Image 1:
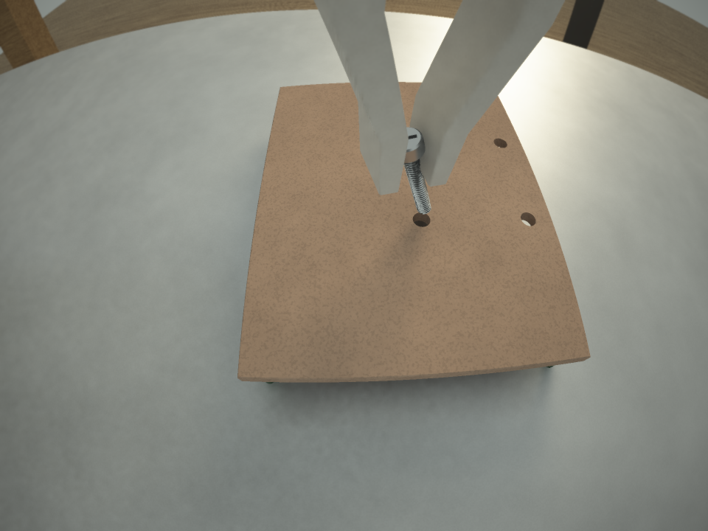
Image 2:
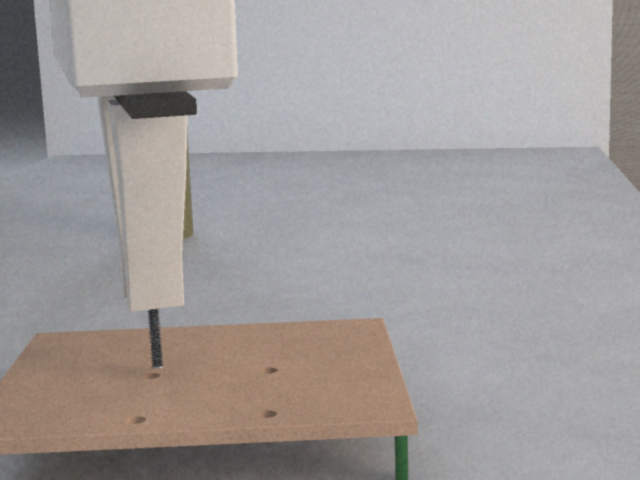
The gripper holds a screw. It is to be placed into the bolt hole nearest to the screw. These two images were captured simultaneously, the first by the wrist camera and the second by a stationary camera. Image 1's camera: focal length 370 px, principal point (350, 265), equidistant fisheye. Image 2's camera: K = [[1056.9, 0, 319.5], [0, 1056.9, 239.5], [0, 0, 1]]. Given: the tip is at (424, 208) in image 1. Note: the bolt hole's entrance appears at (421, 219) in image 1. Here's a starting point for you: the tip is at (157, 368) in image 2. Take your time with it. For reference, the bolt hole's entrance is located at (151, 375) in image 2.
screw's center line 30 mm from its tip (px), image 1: (411, 161)
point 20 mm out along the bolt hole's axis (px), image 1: (428, 187)
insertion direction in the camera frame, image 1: [0.03, 0.49, 0.87]
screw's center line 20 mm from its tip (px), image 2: (153, 319)
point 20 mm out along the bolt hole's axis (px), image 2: (148, 329)
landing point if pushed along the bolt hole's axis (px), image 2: (158, 376)
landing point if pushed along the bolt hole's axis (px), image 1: (423, 213)
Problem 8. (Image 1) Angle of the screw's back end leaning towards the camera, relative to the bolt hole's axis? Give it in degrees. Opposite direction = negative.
8
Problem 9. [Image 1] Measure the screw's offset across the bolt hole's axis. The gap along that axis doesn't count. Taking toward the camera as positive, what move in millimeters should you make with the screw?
3.1 mm
